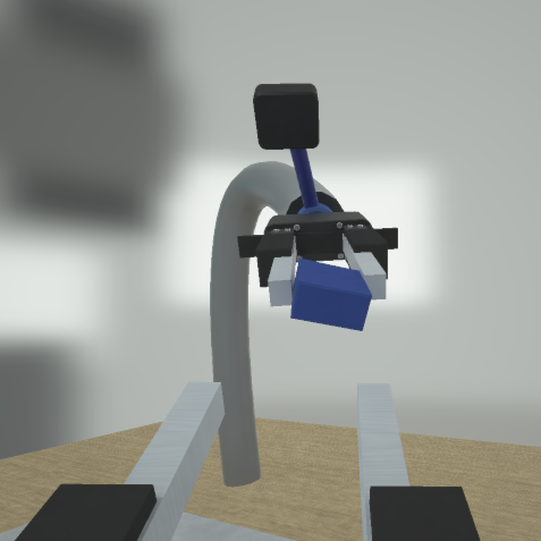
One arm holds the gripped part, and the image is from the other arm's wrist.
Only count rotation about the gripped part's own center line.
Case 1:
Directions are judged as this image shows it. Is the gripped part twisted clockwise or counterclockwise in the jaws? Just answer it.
Clockwise
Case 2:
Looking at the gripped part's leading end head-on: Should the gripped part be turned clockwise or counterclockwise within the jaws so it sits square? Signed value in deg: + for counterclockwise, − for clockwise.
15
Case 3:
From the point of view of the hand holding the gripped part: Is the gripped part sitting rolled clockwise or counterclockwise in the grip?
Counterclockwise
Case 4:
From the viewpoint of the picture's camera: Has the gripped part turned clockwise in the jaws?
Yes
